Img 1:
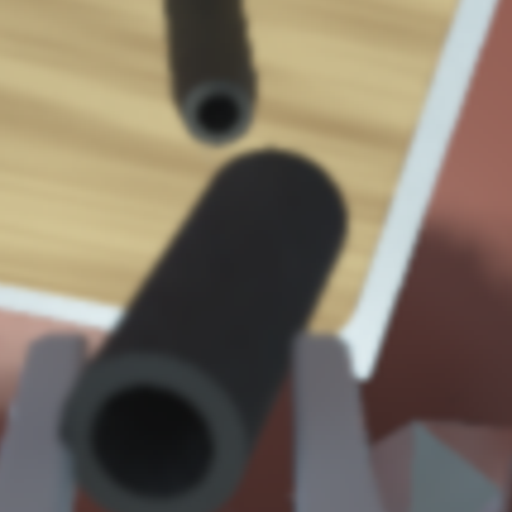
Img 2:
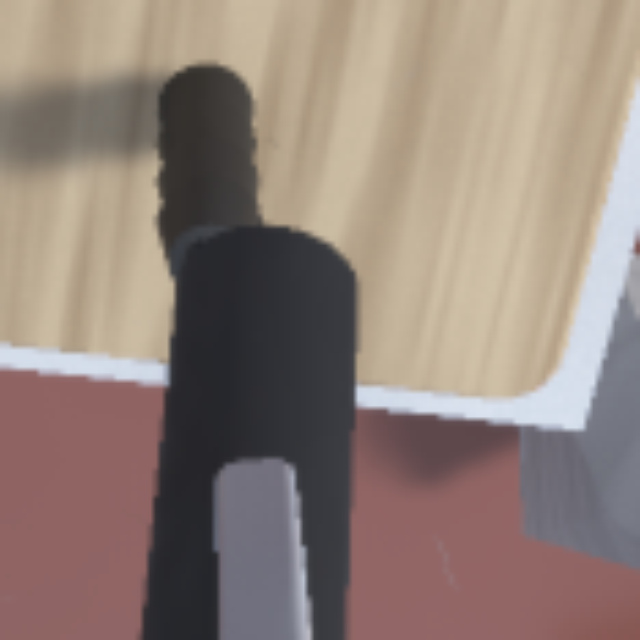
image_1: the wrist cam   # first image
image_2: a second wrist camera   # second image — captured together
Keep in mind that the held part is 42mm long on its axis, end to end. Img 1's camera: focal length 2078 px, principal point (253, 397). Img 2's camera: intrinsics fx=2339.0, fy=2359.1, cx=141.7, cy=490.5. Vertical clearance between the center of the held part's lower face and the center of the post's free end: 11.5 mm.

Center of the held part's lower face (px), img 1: (275, 218)
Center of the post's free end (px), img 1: (218, 114)
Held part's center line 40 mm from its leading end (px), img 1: (158, 429)
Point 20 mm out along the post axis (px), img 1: (232, 221)
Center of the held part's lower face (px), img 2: (267, 287)
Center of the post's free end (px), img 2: (210, 262)
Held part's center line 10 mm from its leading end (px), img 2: (259, 398)
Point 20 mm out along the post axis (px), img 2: (215, 412)
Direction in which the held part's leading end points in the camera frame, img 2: [0.08, -0.78, 0.62]
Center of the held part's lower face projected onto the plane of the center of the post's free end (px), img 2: (261, 206)
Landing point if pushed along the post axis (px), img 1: (264, 157)
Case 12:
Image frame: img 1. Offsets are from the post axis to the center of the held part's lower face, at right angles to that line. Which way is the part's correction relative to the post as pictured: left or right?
Left
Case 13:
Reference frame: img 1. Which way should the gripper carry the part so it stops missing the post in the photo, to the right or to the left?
It should carry it to the left.
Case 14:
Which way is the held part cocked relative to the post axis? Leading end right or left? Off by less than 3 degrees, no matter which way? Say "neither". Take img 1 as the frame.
Right
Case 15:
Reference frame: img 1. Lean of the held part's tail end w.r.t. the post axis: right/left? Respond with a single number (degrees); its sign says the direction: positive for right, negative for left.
-14
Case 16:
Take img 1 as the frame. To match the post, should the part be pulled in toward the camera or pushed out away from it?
Pulled in
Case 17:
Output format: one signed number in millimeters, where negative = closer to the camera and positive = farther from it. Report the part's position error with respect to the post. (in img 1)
5
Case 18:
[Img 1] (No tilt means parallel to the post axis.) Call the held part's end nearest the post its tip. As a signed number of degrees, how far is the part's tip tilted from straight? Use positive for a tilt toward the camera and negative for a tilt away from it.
-9°
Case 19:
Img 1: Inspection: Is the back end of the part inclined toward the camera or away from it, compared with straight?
The back end is inclined 9° toward the camera.
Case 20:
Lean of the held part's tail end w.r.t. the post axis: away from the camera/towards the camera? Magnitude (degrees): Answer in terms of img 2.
Away, 16 degrees
